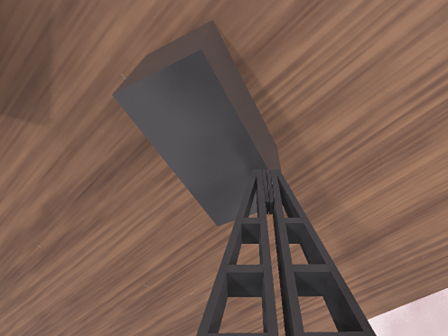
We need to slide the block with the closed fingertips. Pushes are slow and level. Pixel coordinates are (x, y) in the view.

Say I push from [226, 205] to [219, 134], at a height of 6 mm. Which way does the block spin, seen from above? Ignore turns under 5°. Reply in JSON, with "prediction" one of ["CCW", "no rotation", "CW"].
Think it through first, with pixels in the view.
In the view, it goes mostly up.
The center of mass is at [215, 127]. Projected to the push's height, it's at [217, 110].
The push's line passes through the center of mass.
Pushing up, through the center of mass, slides it with almost no turn.
Answer: {"prediction": "no rotation"}
